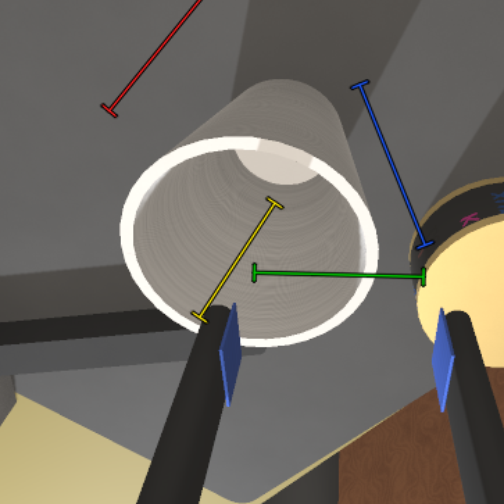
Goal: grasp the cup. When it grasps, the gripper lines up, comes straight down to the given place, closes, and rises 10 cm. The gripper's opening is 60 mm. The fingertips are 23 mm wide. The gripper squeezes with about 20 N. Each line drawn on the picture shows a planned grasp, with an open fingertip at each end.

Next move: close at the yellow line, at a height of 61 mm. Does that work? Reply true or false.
true
